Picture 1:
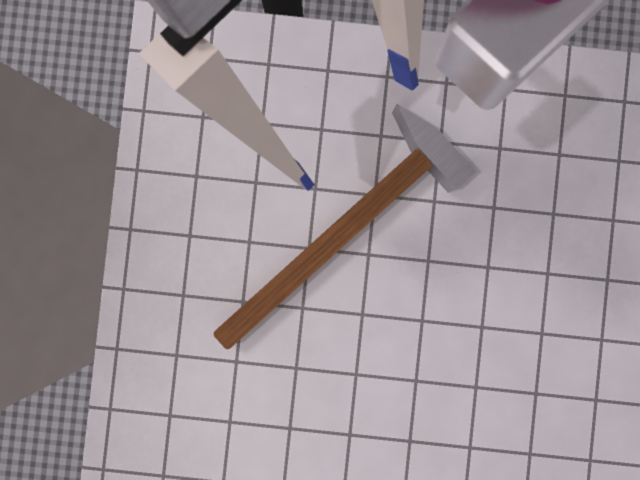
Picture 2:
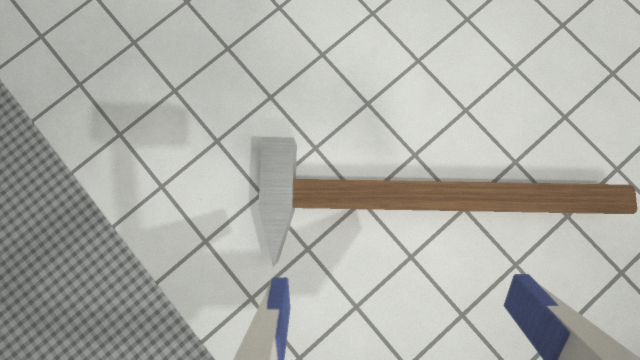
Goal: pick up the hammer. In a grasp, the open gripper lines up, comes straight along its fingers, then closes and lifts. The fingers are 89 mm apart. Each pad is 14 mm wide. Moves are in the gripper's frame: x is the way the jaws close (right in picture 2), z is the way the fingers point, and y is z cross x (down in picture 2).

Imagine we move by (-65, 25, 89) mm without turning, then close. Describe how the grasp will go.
It's held firmly, and lifts cleanly.

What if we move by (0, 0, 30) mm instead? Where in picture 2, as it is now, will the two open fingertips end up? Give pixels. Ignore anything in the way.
(295, 247) and (471, 245)

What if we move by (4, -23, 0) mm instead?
(296, 245) and (534, 242)

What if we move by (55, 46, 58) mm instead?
(384, 276) and (519, 274)

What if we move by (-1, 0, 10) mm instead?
(289, 276) and (492, 273)

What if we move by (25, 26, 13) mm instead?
(346, 311) and (528, 309)

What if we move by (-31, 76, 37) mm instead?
(254, 338) and (394, 336)
